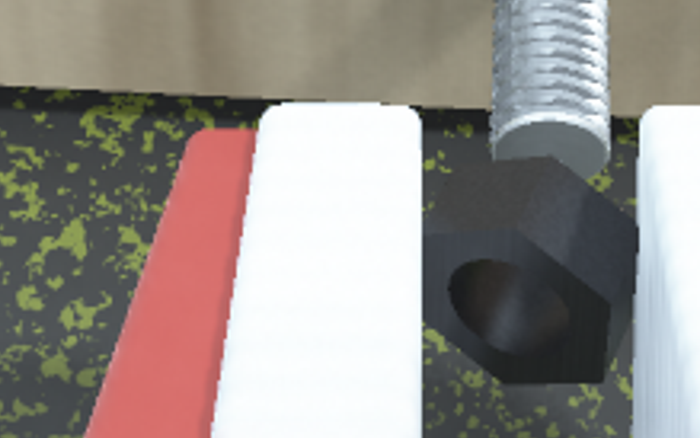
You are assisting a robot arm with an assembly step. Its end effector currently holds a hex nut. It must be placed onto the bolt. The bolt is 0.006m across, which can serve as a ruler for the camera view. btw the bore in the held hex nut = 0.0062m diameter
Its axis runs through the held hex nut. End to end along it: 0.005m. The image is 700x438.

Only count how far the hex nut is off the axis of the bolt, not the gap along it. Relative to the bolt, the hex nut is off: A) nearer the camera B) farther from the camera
B
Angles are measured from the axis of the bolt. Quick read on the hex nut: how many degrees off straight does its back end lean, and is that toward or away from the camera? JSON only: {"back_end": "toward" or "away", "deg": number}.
{"back_end": "toward", "deg": 8.4}
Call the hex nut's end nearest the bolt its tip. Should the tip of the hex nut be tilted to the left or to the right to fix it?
The tip should be tilted to the left.
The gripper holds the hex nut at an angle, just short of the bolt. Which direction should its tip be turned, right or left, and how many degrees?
Left, 20.4 degrees
